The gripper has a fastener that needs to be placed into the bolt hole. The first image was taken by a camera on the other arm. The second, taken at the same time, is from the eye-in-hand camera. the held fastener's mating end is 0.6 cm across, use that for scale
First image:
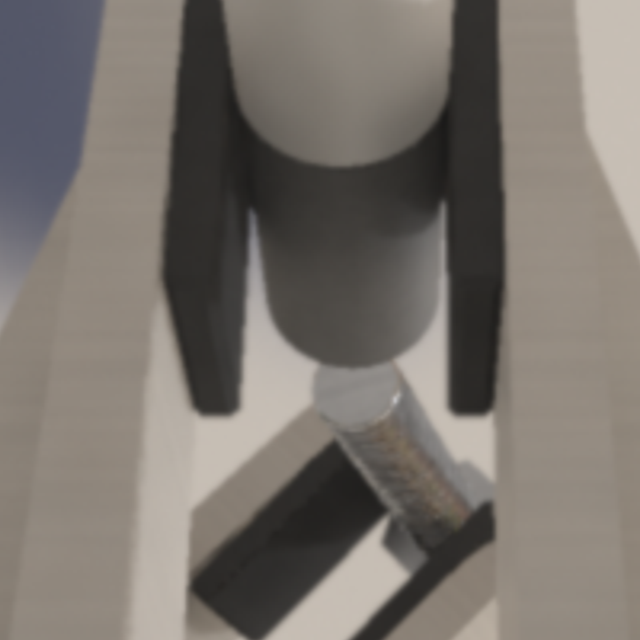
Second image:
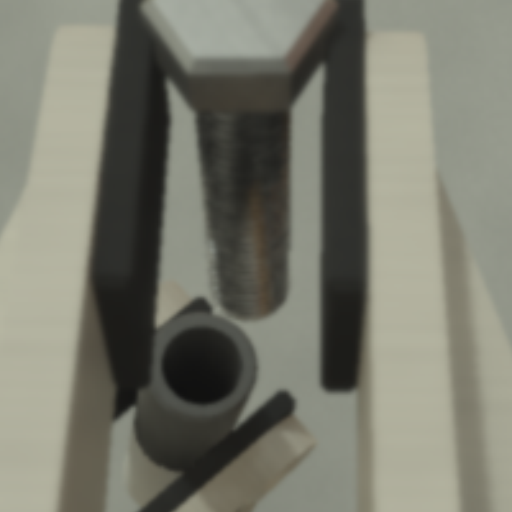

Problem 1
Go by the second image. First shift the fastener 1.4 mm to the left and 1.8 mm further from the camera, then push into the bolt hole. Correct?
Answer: No. That move goes the wrong way. Tilt the fastener's tail end 10.7 degrees to the right and 8.0 degrees nearer to the camera, pivoting on its tip. Shift the fastener 1.4 mm to the left and 1.8 mm nearer to the camera. Then slide it straight in.
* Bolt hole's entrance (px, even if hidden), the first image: (353, 292)
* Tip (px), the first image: (354, 384)
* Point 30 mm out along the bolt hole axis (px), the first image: (363, 492)
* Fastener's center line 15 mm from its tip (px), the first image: (408, 465)
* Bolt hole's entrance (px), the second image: (202, 365)
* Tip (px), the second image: (249, 287)
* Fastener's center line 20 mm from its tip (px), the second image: (243, 127)
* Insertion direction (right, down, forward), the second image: [-0.17, 0.37, 0.91]
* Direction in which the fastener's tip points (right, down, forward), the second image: [-0.03, 0.54, 0.84]
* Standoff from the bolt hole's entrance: 17.0 mm
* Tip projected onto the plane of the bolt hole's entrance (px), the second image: (225, 351)
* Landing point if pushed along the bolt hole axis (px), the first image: (347, 256)

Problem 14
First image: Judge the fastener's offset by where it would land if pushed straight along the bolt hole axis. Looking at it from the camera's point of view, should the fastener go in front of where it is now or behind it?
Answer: front

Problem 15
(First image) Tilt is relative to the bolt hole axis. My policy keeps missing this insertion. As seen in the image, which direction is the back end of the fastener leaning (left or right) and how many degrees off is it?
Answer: Right, 13.4 degrees

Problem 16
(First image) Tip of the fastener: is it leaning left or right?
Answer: Left.
